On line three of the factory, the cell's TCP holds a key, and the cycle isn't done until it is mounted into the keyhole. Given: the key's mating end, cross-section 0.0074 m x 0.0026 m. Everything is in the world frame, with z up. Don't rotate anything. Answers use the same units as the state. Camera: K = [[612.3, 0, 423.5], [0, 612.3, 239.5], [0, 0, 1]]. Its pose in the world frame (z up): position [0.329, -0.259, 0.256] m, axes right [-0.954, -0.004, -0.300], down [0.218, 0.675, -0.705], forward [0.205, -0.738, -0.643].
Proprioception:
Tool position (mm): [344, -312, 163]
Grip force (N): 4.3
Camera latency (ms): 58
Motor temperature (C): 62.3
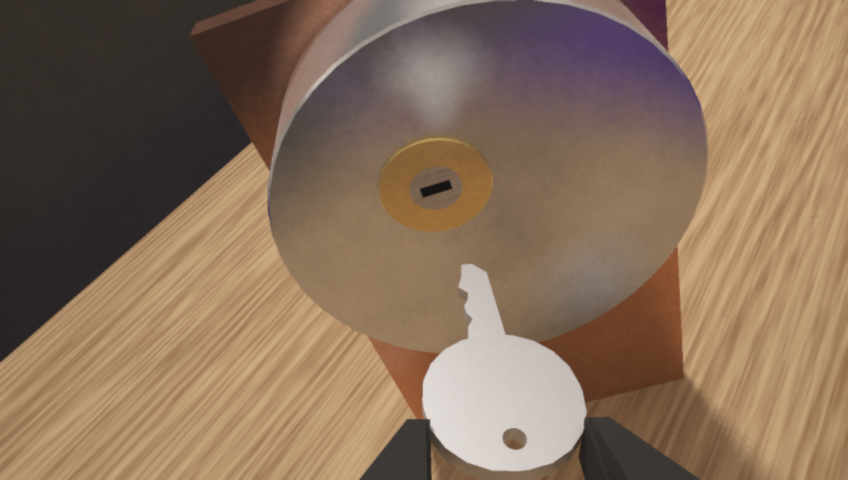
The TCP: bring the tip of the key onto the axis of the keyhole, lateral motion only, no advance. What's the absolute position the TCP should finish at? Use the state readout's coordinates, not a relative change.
[347, -312, 164]
